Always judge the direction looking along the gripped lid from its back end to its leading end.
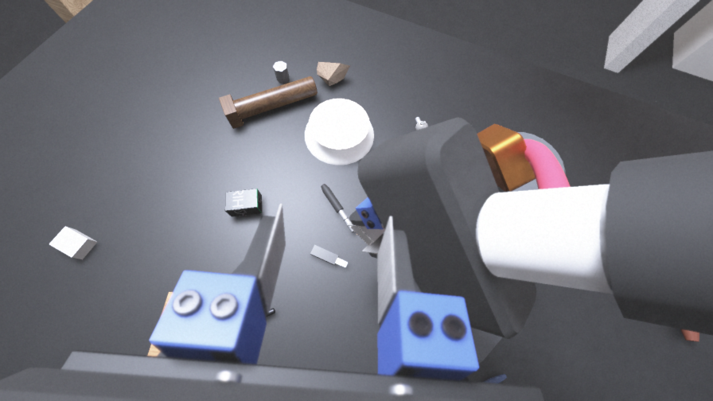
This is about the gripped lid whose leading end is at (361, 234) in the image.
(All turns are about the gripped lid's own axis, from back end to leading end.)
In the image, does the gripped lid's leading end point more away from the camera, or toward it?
toward
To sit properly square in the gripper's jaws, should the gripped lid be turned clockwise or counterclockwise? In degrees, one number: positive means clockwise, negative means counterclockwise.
-29.6
